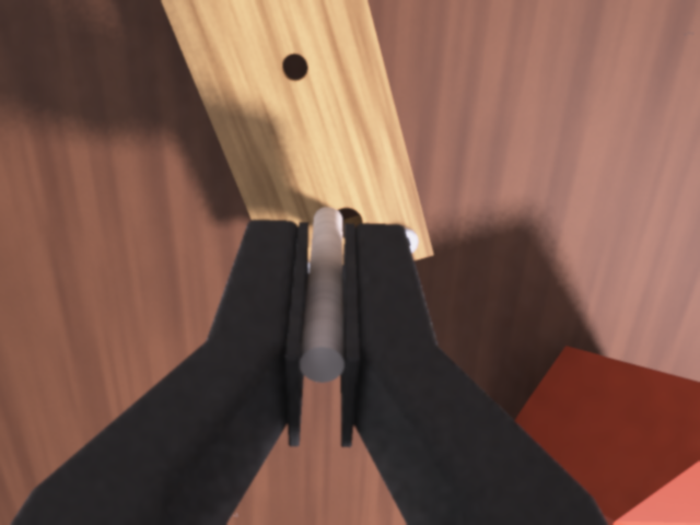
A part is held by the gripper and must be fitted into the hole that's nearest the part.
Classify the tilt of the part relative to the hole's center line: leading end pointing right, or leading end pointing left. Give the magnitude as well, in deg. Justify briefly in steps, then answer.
Leading end at (327, 220)
30 mm back along its center line: (324, 294)
If it were straight, that would be at (325, 294)
The difference has a component of 1.1 px left
At about 6.36 px/mm, that's 1.1 / 6.36 = 0.2 mm
Its rear end leans asin(0.2 / 30) = 0° that way
Answer: 0°
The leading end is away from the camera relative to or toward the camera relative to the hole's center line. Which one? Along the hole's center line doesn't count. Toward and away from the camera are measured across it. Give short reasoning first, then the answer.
Leading end at (327, 220), hole at (346, 223)
Gap along the axis ≈ 0.2 mm
Pushed straight in, it lands at (327, 219)
Its miss has a component of 3.4 px toward the camera
Scale that way ≈ 4.51 px/mm
Offset = 3.4 / 4.51 = 0.8 mm
Answer: toward
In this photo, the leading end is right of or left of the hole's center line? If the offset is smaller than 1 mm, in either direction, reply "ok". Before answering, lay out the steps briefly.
Leading end at (327, 220), hole at (346, 223)
Gap along the axis ≈ 0.2 mm
Pushed straight in, it lands at (327, 219)
Its miss has a component of 18.4 px left
Scale that way ≈ 4.89 px/mm
Offset = 18.4 / 4.89 = 3.8 mm
Answer: left
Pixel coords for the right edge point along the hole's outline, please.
(363, 222)
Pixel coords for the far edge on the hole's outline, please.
(346, 238)
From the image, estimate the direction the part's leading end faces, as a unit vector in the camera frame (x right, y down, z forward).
[-0.02, -0.45, 0.89]
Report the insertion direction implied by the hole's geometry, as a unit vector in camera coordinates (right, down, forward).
[-0.02, -0.45, 0.89]
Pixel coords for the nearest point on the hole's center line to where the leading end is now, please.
(346, 223)
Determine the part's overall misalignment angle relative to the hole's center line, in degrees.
0
